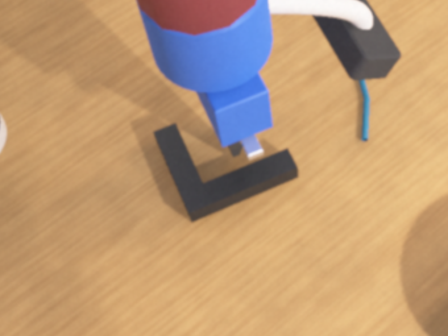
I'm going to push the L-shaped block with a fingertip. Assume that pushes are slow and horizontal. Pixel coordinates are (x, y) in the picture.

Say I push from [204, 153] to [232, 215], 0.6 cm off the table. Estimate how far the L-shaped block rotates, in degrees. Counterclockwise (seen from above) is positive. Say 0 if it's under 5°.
0
